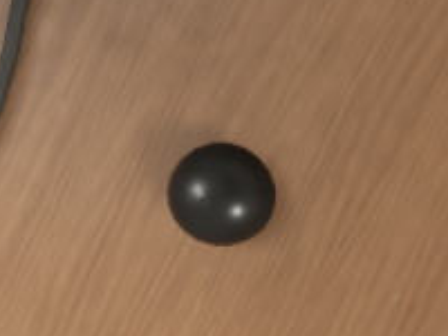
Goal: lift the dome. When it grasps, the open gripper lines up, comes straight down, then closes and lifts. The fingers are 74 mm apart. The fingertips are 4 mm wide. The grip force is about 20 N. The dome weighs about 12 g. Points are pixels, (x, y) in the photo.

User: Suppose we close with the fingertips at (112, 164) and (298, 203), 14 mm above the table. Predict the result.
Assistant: It slips out of the fingers as they lift.
